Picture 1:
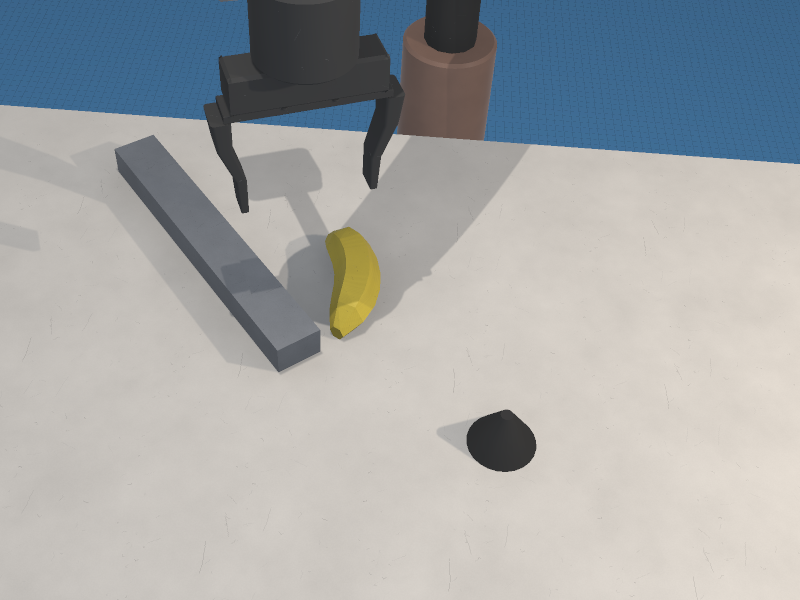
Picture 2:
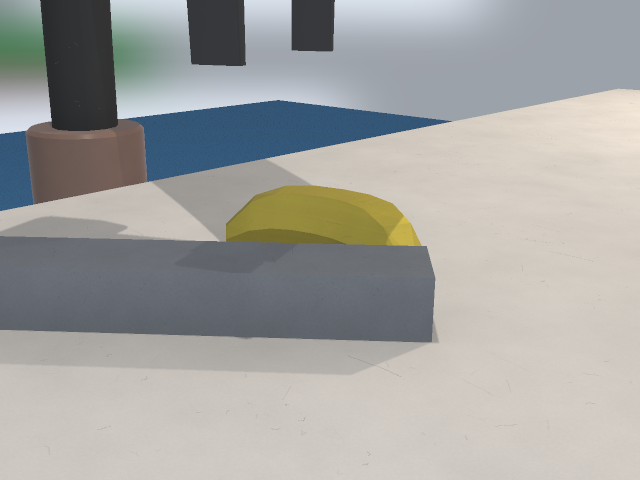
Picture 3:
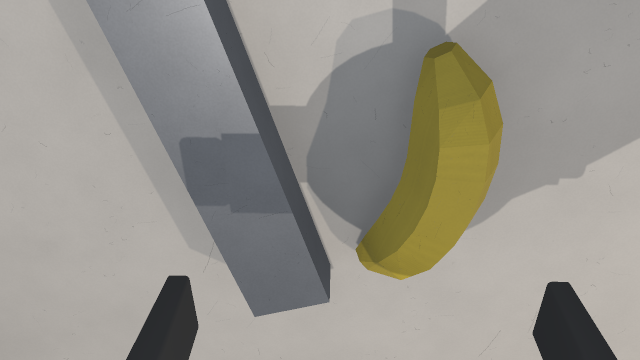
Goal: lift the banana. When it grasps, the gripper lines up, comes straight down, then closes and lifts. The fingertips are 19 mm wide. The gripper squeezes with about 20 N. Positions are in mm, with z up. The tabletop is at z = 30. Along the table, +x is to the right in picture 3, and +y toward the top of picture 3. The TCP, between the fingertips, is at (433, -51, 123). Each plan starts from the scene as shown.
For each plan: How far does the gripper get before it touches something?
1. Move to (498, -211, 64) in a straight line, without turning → All the way
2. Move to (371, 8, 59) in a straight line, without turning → All the way
